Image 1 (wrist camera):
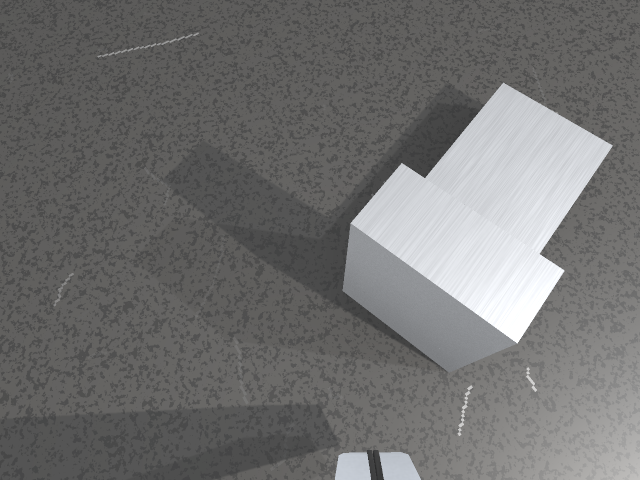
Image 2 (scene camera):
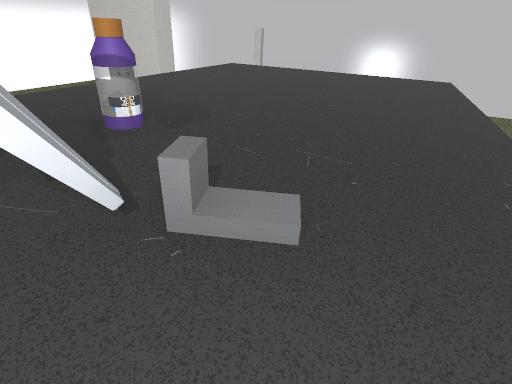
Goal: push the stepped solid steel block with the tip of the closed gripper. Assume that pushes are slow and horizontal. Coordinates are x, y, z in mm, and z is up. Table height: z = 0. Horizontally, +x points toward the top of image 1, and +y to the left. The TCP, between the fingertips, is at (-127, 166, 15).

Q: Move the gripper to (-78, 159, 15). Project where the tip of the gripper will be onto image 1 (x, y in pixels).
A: (393, 256)

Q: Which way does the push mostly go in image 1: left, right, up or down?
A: up

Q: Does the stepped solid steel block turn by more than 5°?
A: Yes

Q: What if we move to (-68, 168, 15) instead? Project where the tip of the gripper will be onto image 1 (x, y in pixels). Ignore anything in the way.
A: (357, 222)
